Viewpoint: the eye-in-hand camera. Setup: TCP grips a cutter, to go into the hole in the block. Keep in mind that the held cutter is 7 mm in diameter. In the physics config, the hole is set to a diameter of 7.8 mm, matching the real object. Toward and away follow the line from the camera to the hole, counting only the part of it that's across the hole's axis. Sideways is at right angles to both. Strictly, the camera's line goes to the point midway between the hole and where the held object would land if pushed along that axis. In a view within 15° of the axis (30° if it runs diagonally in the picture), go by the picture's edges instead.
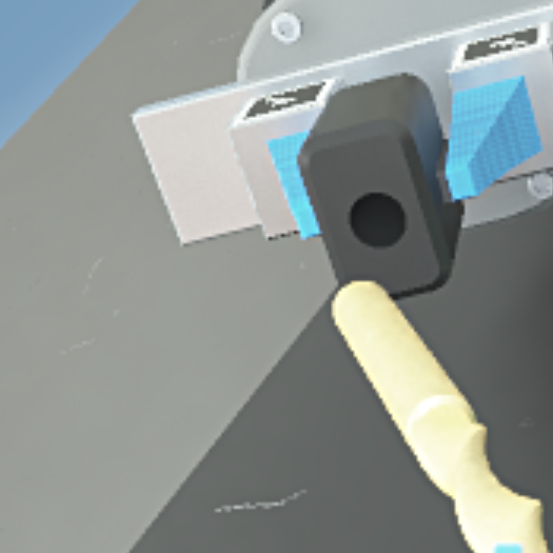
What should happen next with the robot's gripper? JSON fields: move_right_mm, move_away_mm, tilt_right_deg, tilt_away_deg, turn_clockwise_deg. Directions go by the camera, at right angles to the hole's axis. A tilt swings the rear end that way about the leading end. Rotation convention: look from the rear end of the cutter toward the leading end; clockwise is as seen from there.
{"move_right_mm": -1.6, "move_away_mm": -1.4, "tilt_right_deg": -16, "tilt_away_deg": 11, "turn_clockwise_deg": 0}
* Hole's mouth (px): (377, 220)
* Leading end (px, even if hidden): (361, 307)
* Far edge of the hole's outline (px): (368, 246)
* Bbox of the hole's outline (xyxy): [349, 192, 406, 248]
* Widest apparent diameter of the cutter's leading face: 47 px
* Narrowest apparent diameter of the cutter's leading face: 44 px
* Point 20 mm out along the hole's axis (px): (358, 273)
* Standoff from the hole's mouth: 26.6 mm
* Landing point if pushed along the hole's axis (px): (386, 234)
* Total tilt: 19°
